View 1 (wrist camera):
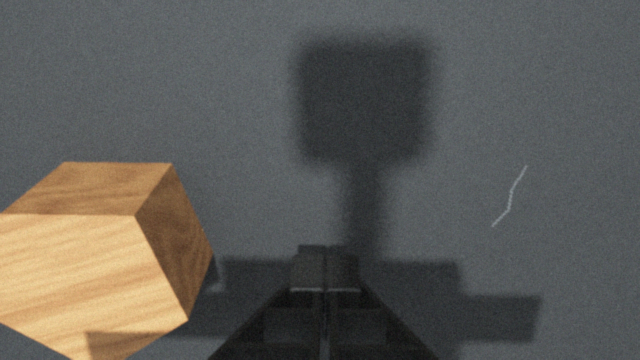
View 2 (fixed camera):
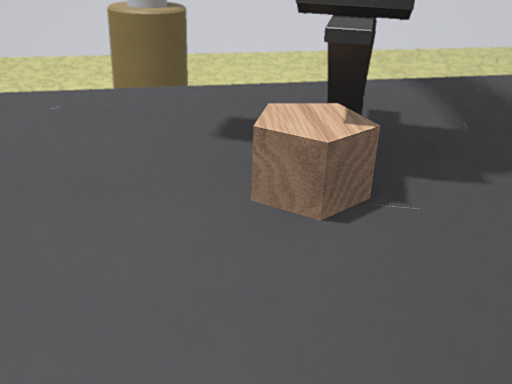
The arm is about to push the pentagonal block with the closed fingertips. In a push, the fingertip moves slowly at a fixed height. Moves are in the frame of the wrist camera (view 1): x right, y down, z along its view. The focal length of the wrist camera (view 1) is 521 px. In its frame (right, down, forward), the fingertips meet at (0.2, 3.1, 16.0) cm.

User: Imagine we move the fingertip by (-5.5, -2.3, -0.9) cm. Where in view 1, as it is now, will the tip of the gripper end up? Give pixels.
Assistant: (134, 206)

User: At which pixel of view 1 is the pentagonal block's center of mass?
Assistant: (108, 256)

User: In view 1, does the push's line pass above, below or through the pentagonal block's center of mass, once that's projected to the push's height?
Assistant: Above it

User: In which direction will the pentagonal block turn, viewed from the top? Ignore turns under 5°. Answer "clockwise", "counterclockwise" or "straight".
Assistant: counterclockwise
